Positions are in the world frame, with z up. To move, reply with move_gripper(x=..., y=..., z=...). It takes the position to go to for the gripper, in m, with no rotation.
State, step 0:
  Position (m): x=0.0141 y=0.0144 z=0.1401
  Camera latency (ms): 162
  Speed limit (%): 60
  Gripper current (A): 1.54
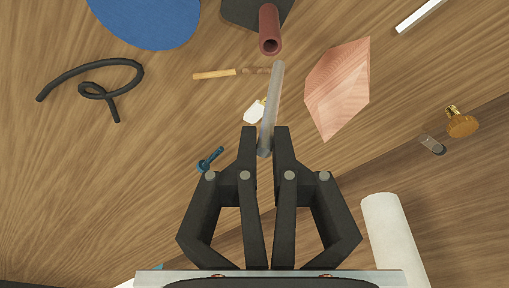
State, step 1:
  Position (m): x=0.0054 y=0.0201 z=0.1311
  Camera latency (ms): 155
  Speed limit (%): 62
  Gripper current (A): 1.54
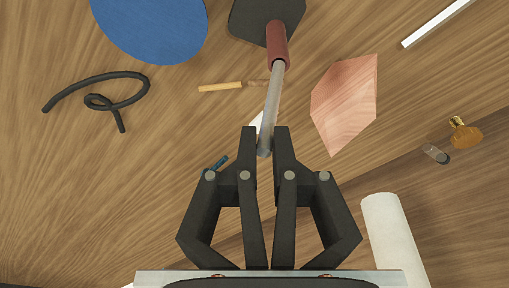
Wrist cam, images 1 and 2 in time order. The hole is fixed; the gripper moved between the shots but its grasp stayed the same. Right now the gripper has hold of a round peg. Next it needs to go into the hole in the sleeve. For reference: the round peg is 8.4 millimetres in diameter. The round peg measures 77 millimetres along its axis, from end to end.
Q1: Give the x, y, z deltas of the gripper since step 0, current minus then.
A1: x=-0.0087 y=0.0057 z=-0.0090
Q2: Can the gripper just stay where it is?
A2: move_gripper(x=0.0054, y=0.0201, z=0.1311)
